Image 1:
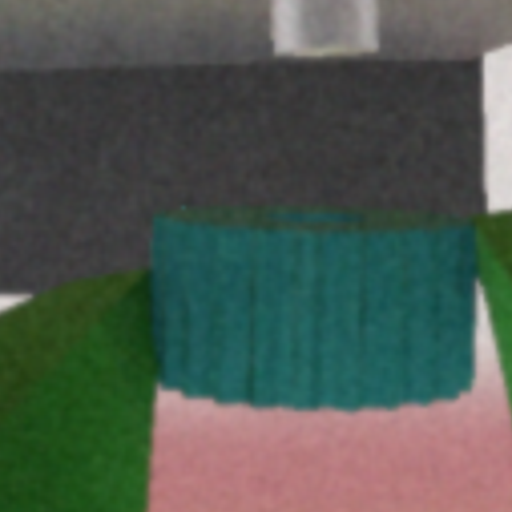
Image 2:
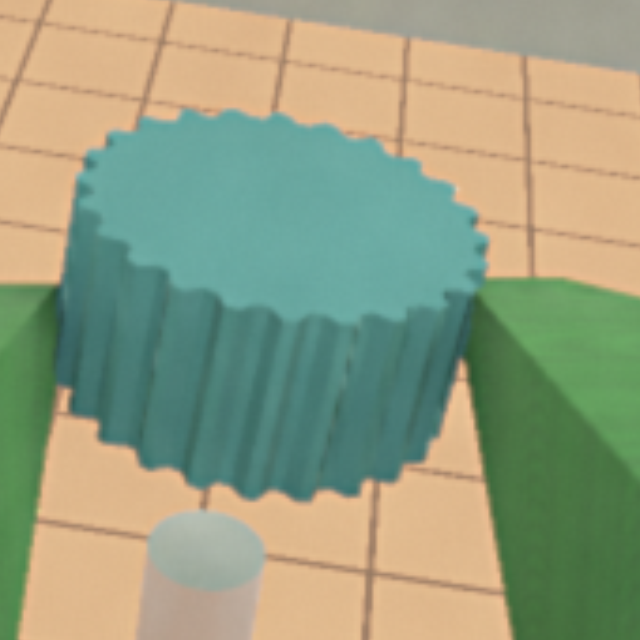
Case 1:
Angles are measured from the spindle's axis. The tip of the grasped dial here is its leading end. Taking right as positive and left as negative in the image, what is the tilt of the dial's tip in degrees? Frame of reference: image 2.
-3°
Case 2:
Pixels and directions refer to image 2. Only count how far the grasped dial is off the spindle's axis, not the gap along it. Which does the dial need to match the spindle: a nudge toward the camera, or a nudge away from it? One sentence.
It needs a nudge toward the camera.
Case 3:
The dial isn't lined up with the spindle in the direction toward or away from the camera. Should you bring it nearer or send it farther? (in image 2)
Nearer
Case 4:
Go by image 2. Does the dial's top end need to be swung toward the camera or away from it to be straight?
The top end needs to be swung toward the camera.
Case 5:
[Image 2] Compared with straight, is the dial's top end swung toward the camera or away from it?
The top end is swung away from the camera.
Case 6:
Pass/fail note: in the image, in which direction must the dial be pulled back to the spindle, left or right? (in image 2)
Left
